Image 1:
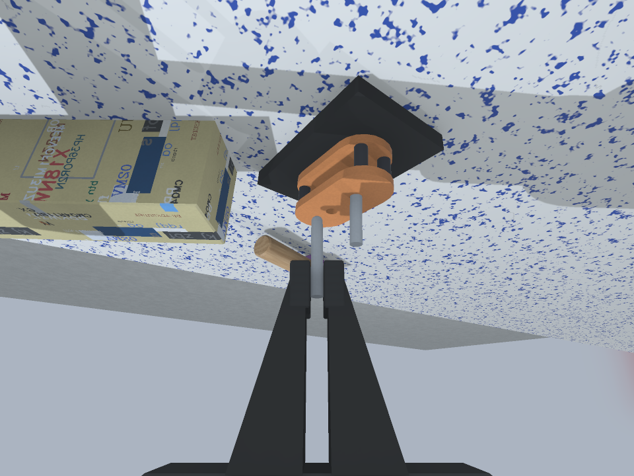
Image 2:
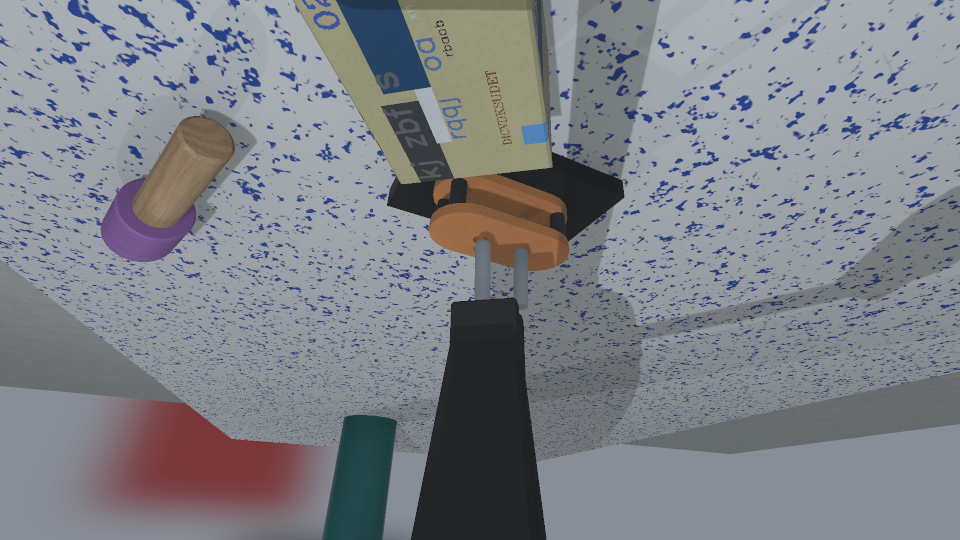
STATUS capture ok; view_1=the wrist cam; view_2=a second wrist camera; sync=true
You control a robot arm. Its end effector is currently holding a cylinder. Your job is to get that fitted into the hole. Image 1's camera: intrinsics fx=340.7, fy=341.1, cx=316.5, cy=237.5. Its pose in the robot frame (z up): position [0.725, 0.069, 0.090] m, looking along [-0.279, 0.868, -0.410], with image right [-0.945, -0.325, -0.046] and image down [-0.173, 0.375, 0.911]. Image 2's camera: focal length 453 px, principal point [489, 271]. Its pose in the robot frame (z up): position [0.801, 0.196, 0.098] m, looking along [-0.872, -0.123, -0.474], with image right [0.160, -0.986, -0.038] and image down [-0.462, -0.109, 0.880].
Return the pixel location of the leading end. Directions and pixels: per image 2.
[482, 240]

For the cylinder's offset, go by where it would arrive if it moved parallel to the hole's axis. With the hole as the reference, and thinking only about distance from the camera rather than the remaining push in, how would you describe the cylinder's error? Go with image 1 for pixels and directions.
Closer to the camera than the target

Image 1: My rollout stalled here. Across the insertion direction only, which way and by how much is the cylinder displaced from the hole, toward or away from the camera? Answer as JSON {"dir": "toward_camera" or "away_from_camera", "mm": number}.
{"dir": "toward_camera", "mm": 2.1}

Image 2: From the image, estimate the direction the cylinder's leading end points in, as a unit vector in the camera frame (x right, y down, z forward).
[0.00, -0.90, 0.44]

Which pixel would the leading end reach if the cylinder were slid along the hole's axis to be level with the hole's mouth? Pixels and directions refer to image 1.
[317, 208]

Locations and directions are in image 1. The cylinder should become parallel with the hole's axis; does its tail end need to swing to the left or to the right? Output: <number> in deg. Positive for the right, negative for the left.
-2.6

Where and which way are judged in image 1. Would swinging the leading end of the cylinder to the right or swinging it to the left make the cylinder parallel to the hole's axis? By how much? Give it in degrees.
right, 2.6°

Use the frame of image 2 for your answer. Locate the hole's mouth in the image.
[480, 240]

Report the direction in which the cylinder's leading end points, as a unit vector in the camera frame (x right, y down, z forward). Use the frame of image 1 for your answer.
[0.00, -0.90, 0.44]

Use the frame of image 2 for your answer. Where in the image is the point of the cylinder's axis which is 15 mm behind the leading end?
[482, 286]

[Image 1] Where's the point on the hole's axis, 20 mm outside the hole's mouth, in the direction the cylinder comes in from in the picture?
[330, 257]

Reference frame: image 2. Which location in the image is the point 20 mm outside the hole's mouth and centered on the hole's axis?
[477, 299]

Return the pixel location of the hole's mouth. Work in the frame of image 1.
[331, 211]

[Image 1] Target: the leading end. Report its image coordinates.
[317, 216]

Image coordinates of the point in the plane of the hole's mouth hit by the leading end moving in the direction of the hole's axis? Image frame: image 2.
[483, 229]

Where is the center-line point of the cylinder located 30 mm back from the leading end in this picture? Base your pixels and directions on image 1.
[317, 290]

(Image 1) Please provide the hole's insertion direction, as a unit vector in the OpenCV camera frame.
[0.05, -0.91, 0.41]

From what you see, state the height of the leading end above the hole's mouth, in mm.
3.7 mm

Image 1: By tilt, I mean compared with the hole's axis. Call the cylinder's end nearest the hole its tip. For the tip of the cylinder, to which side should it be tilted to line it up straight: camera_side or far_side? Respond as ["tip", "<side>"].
["tip", "camera_side"]

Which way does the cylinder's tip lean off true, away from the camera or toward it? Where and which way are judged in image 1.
Away

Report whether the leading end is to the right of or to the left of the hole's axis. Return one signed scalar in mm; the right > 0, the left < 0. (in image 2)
0.8
